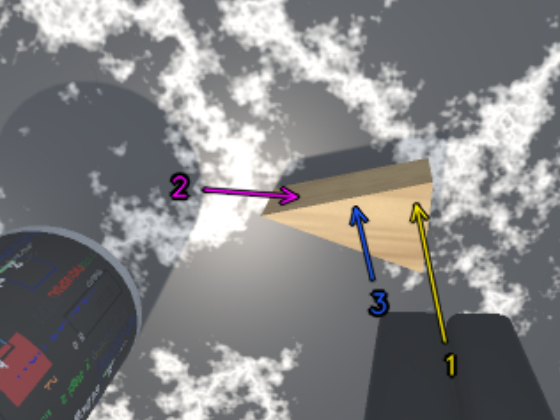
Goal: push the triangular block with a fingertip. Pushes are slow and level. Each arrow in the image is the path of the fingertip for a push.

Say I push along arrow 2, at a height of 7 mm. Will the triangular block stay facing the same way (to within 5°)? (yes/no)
yes
